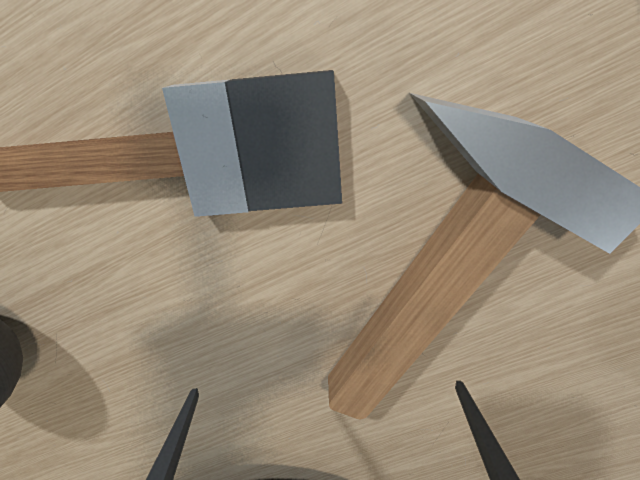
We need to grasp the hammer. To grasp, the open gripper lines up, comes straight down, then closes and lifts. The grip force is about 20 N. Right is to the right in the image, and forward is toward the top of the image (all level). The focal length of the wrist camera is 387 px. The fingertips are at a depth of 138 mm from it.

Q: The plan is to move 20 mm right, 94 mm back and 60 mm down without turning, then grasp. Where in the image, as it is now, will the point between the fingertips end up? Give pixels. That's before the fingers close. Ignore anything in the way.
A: (355, 420)

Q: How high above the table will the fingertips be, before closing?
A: 25 mm

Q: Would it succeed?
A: No

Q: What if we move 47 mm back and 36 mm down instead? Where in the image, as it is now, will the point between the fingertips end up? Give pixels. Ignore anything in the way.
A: (324, 398)

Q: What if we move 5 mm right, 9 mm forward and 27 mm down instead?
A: (337, 319)
